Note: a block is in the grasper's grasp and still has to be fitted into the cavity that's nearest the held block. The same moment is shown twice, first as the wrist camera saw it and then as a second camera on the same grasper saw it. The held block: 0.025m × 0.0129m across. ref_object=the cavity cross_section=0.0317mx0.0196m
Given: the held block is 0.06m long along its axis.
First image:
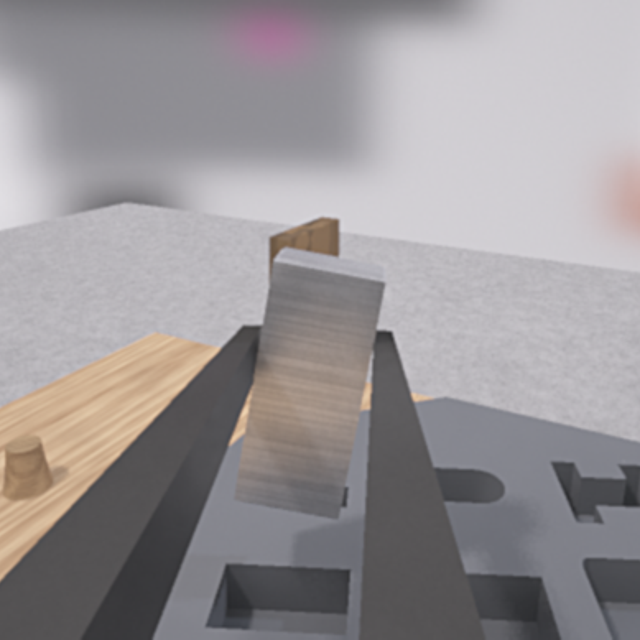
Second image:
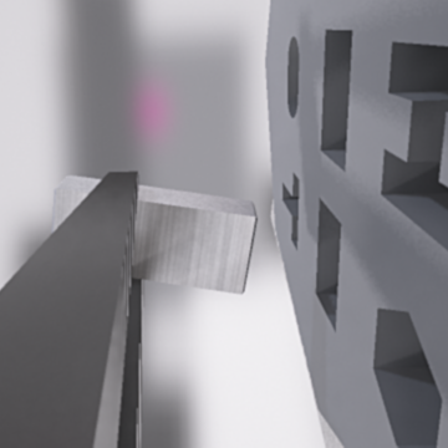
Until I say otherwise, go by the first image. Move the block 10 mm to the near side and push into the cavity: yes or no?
No. Tilt the block's tail end 9° left and 2° to the near side, pivoting on its tip. Then make that move, and guide it straight in.
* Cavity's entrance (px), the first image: (282, 596)
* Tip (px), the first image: (289, 496)
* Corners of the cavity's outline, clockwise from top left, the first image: (226, 563), (350, 569), (346, 635), (204, 627)
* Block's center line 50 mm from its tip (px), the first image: (324, 302)
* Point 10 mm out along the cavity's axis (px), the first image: (282, 561)
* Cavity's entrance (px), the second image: (327, 262)
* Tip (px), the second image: (249, 247)
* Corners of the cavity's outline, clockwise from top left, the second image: (319, 197), (341, 223), (335, 332), (315, 293)
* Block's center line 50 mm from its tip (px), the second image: (88, 223)
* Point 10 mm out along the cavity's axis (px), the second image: (291, 262)
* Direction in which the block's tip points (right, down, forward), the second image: [0.99, 0.13, -0.07]
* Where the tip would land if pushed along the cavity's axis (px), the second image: (317, 245)
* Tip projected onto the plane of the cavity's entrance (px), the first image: (289, 566)
